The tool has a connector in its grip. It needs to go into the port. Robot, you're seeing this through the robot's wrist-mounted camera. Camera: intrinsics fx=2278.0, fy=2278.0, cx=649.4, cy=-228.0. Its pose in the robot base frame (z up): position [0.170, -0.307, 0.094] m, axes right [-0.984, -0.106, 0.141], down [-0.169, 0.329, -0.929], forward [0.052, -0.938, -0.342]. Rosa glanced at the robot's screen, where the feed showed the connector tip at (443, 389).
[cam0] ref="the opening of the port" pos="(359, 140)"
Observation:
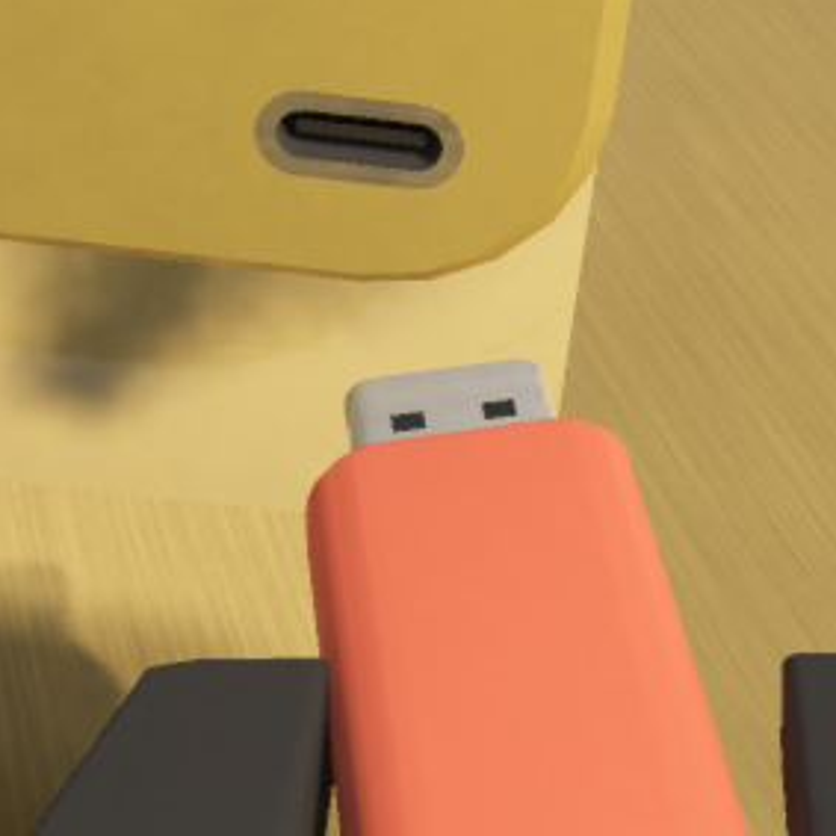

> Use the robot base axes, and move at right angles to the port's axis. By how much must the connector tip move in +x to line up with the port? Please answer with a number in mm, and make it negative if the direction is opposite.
+5.8

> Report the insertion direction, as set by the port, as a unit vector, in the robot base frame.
[0.12, -0.99, 0.00]

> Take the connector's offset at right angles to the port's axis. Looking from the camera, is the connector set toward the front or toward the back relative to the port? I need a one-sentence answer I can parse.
It is set toward the front.

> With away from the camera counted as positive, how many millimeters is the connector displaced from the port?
-2.9 mm

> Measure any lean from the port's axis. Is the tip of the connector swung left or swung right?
It's swung left.

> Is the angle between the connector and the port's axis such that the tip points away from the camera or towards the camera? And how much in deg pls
0 degrees

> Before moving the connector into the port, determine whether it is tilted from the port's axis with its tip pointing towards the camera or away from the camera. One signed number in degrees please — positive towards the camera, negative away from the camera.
0

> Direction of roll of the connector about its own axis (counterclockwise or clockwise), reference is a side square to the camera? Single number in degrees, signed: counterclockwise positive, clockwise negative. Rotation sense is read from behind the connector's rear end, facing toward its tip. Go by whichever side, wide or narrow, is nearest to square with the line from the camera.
-8

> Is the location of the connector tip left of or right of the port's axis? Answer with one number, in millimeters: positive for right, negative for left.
+5.7

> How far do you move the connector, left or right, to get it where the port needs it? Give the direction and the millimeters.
5.7 mm left

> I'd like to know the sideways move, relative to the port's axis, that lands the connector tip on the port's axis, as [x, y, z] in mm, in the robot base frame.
[5.8, 0.7, -2.6]

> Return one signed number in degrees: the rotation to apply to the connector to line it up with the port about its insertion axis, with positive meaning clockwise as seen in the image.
8

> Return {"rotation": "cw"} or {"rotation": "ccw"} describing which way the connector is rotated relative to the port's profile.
{"rotation": "ccw"}

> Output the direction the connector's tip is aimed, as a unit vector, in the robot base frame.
[0.32, -0.95, 0.02]

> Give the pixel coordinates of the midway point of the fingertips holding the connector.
(558, 705)

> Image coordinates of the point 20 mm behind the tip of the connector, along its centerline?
(524, 762)

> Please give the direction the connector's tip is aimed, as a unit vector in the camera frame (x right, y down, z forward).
[-0.22, -0.38, 0.90]

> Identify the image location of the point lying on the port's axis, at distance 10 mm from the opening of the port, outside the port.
(336, 245)

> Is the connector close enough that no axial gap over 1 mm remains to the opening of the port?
No

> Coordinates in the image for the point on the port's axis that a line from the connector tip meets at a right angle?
(297, 426)

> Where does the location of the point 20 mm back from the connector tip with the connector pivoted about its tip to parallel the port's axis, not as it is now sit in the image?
(398, 752)

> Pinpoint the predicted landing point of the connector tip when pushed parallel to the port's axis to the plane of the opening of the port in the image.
(478, 109)
